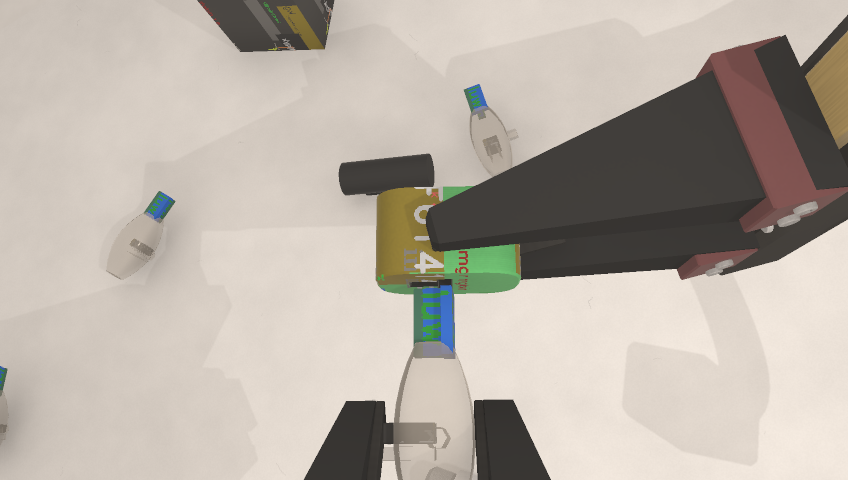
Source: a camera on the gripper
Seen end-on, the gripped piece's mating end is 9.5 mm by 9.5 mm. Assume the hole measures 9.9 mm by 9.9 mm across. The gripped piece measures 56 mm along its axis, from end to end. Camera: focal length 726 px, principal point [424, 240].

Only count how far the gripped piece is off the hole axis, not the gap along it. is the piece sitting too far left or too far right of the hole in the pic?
too far right

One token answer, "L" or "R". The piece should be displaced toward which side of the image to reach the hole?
L
